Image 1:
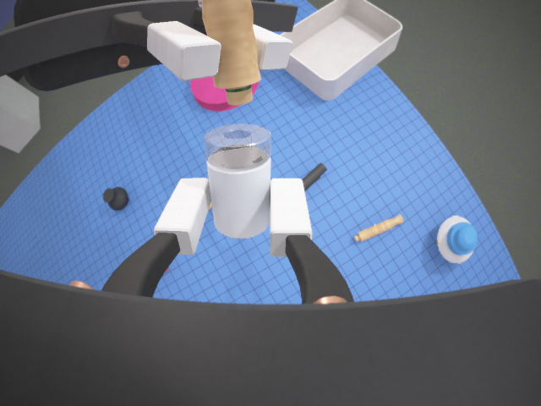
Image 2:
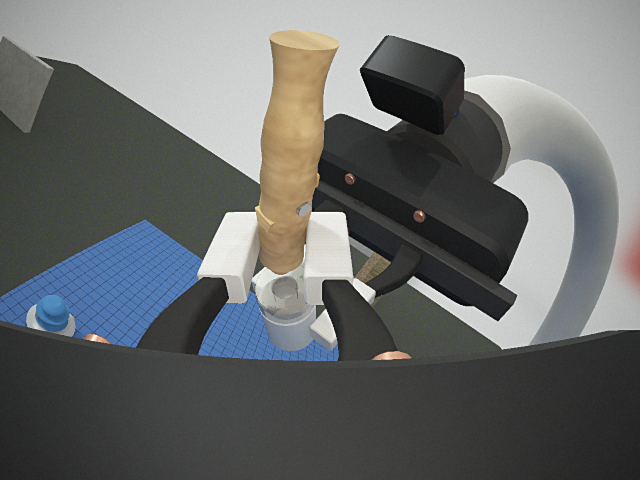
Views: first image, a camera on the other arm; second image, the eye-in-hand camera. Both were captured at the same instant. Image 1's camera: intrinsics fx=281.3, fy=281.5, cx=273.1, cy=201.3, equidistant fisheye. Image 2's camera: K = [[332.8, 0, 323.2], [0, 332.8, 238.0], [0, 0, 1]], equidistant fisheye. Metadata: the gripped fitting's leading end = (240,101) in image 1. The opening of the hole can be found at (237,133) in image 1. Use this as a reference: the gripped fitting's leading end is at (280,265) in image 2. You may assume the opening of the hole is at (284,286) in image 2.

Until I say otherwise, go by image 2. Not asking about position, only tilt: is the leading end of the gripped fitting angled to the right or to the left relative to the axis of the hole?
Left

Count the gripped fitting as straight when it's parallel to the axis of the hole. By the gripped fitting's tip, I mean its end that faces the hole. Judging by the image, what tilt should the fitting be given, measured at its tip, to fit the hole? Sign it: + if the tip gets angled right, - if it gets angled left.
8°

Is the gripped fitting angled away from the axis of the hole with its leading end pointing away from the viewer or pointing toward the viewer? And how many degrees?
Away, 2°

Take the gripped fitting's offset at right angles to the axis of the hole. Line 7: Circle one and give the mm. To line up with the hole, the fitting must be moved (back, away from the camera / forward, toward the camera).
Forward, toward the camera, 1.4 mm
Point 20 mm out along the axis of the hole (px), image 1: (235,64)
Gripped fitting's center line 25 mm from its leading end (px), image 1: (227,11)
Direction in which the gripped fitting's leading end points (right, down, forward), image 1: [0.09, 0.78, 0.62]
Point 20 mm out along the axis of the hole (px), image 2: (278,247)
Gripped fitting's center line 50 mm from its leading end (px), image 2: (295,110)
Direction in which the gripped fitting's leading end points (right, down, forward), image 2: [-0.15, 0.64, 0.76]
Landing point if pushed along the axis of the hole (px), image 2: (283,283)
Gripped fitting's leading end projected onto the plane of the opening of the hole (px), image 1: (241,134)

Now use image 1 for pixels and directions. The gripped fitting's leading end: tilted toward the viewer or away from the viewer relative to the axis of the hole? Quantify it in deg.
Away, 4°

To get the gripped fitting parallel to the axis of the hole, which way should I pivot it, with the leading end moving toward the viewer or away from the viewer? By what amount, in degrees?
Toward, 4°
